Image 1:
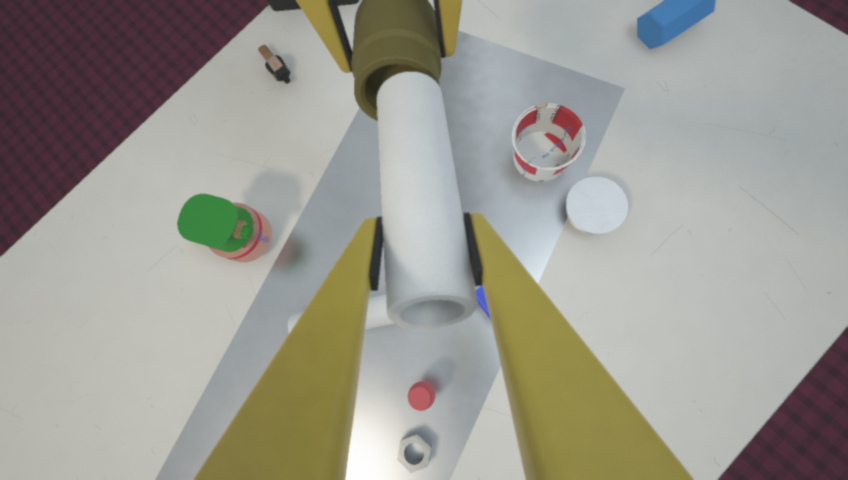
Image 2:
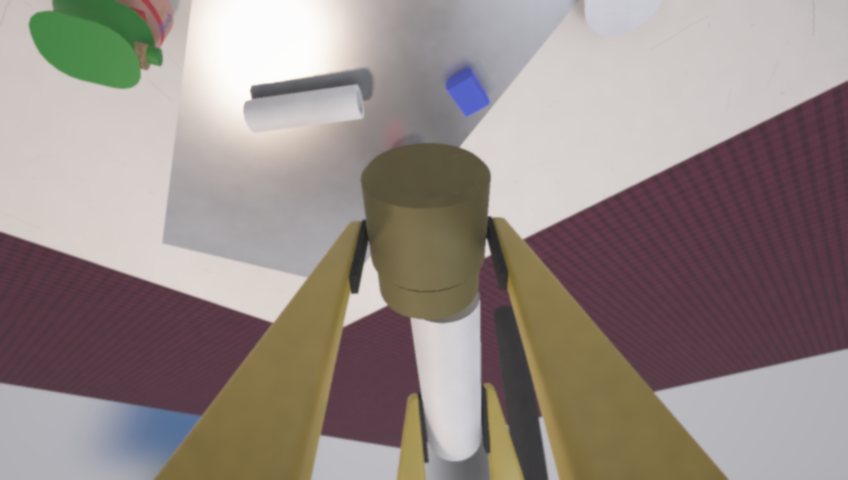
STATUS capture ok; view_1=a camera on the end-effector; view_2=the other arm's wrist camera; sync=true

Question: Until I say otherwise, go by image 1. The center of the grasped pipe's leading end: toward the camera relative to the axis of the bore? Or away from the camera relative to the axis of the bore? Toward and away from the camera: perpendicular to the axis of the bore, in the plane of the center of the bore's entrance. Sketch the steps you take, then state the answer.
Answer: Image 1: tip at (409, 100), bore at (397, 94)
Image 2: tip at (443, 297), bore at (428, 283)
Let g be the gap along the axis, d the offset away from image 1's camera, and s the offset to the right in image 1
s ≈ 5.1 mm
In image 1 it looks 2.1 mm out along the axis: 0.66 g + 0.75 d - 0.02 s = 2.1
In image 2 it looks 5.1 mm out along the axis: 0.73 g - 0.67 d - 0.12 s = 5.1
Solving: g = 5.8 mm, d = -2.2 mm
=> Toward
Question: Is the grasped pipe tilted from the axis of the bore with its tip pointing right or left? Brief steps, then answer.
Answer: Tip at (409, 100)
50 mm back along its center line: (420, 198)
If it were straight, that would be at (413, 203)
The difference has a component of 7.2 px right
At about 2.93 px/mm, that's 7.2 / 2.93 = 2.5 mm
Its rear end leans asin(2.5 / 50) = 3° that way, so its tip points left
=> Left
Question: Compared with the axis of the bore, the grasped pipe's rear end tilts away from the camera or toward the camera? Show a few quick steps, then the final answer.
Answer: If it were straight, the grasped pipe would be seen about 42° from end-on
It's seen about 40° from end-on
Its rear end leans 42 - 40 = 2° toward the camera, so its tip points away from the camera
=> Toward
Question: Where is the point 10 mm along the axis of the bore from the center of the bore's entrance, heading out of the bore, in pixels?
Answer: (397, 112)
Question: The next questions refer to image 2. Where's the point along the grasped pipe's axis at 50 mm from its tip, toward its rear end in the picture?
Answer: (450, 382)
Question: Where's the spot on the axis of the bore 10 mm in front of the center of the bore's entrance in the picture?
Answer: (429, 303)
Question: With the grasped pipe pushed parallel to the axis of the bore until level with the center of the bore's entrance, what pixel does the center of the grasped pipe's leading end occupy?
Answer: (443, 285)
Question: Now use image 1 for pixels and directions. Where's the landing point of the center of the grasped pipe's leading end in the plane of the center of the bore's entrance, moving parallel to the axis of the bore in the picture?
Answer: (409, 90)
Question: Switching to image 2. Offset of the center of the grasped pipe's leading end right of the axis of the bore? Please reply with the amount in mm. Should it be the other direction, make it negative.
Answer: +5.4
